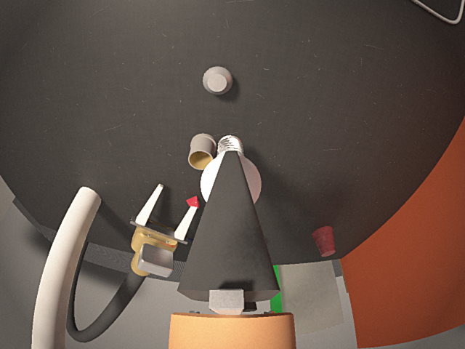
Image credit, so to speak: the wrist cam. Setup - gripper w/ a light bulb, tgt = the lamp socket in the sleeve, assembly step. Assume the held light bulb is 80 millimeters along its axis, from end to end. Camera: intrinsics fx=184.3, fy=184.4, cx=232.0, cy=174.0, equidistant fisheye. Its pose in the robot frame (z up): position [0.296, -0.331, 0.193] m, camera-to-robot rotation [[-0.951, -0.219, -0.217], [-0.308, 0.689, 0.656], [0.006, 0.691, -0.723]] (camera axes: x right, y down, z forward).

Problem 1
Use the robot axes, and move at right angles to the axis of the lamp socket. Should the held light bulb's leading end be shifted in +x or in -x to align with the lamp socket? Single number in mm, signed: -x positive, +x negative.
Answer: -25.4
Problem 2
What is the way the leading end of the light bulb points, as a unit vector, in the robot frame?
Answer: [0.01, 0.01, -1.00]
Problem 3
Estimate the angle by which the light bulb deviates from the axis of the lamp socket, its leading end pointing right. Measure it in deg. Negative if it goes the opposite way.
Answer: -0.8
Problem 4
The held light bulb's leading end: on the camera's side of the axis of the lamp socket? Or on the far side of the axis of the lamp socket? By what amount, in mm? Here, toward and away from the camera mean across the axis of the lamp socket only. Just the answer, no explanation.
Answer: 26.5 mm to the camera's side
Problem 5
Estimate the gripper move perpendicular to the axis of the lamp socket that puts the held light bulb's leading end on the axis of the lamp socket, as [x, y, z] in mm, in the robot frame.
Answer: [25.4, 31.0, 0.0]
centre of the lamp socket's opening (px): [200, 160]
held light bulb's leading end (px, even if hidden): [230, 145]
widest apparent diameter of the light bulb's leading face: 22 px
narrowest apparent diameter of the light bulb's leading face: 18 px
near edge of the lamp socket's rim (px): [201, 151]
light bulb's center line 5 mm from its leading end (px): [230, 148]
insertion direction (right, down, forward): [-0.01, -0.69, 0.72]
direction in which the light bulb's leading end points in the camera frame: [-0.02, -0.68, 0.73]
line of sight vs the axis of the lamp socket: 40.3°
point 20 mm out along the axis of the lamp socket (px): [198, 172]
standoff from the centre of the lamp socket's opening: 1.8 mm
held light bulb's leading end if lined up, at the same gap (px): [200, 161]
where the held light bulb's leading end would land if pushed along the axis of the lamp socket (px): [230, 144]
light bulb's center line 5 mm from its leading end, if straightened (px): [230, 148]
